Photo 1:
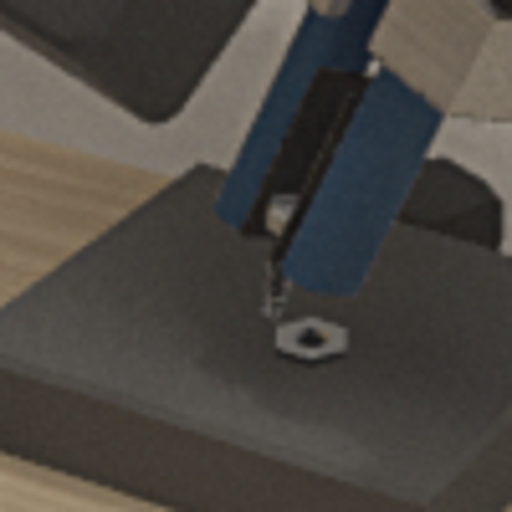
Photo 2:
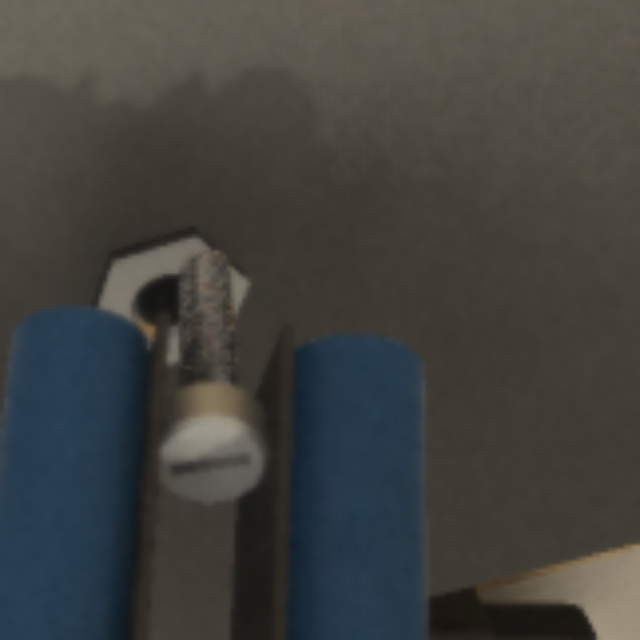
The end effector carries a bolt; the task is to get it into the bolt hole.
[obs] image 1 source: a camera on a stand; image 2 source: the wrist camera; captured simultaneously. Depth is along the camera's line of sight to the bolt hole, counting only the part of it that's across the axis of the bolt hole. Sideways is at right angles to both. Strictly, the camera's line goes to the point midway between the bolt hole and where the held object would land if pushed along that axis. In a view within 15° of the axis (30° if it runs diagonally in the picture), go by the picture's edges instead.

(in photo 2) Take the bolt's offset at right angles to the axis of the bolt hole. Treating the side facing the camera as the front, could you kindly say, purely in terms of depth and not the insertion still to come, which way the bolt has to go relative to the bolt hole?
Toward the back
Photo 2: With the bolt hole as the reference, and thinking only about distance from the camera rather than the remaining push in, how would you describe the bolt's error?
Closer to the camera than the target
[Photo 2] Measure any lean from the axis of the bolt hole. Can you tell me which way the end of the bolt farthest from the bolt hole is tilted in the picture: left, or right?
Left
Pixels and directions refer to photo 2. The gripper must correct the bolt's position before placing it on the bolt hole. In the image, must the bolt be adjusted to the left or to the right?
To the left
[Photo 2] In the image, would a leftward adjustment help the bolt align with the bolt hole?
Yes
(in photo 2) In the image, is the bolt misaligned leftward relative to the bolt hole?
No
